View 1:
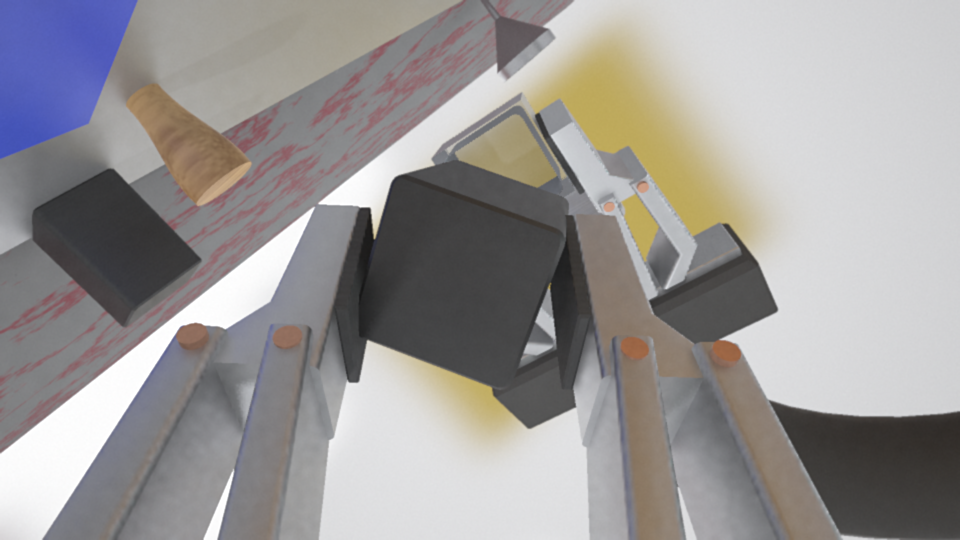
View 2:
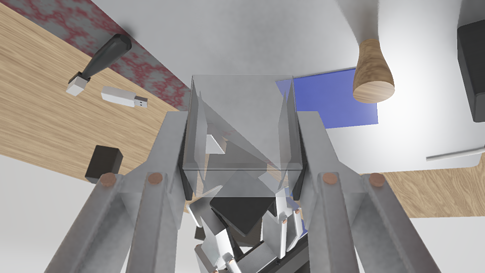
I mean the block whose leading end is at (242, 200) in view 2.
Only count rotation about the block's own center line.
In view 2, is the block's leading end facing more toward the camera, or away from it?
toward
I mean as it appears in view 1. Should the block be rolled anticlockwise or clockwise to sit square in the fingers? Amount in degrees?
anticlockwise, 16°
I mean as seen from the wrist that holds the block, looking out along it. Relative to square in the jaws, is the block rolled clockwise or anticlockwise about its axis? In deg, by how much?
clockwise, 16°
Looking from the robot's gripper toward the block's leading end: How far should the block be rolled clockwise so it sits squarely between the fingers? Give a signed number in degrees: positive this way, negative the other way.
-16
